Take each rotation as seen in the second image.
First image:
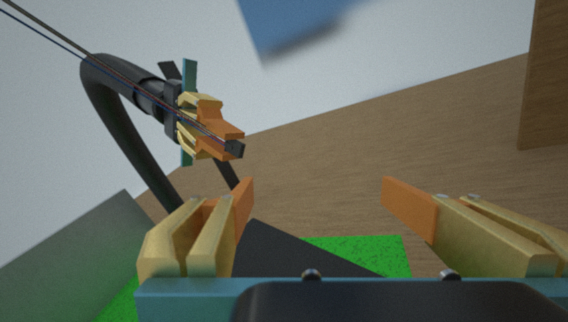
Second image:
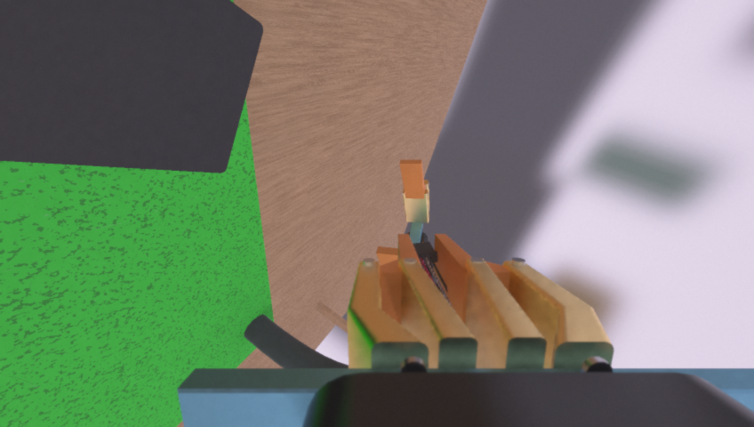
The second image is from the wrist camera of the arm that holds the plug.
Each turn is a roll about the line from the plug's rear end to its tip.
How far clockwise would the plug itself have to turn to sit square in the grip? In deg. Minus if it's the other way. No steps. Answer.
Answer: +7.6

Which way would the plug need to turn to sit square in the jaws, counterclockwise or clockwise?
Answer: clockwise
